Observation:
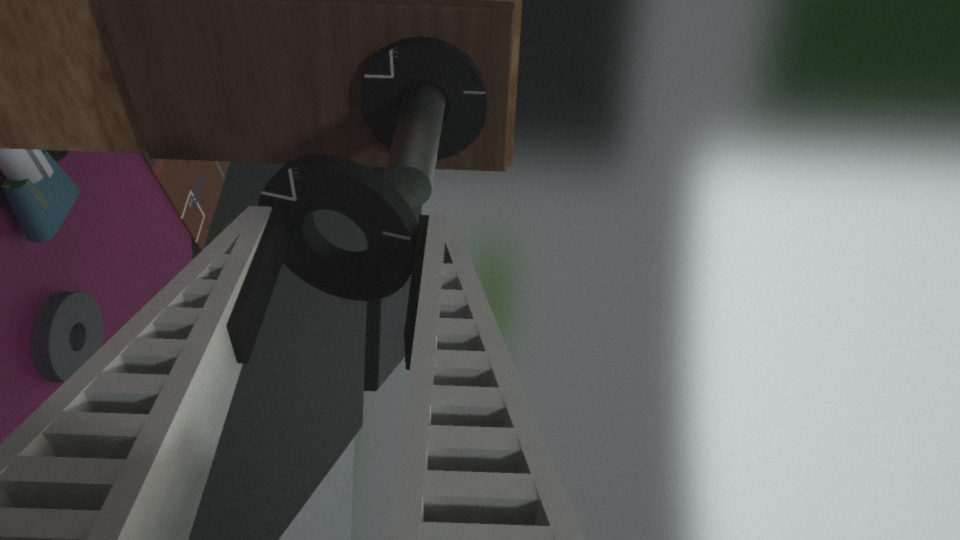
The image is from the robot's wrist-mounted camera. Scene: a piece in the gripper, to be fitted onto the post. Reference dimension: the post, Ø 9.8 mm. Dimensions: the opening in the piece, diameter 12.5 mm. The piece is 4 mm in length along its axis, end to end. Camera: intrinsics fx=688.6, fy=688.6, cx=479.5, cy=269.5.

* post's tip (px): (406, 187)
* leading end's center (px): (344, 224)
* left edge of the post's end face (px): (382, 181)
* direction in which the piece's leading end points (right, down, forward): [0.27, -0.63, 0.72]
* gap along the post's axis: 12 mm
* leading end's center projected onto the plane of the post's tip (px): (356, 187)
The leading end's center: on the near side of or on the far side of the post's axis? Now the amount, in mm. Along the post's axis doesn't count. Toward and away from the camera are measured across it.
3 mm to the far side
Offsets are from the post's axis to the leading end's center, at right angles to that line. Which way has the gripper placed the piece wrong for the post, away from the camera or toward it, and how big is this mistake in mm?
Away from the camera, 3 mm.
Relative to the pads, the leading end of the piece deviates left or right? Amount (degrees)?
15 degrees right
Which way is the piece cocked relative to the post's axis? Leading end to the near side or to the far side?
near side
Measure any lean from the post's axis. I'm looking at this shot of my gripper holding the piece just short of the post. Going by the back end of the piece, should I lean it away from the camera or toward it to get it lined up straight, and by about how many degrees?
Toward the camera, 5°
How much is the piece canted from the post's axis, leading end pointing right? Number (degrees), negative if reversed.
13
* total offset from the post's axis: 10 mm
